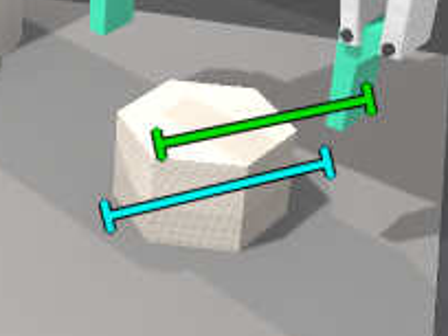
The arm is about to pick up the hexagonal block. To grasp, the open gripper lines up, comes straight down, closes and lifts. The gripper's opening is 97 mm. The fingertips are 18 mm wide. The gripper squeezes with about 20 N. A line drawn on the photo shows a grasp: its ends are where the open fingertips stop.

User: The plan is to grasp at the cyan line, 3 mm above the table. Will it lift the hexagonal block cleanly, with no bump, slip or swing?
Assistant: Yes
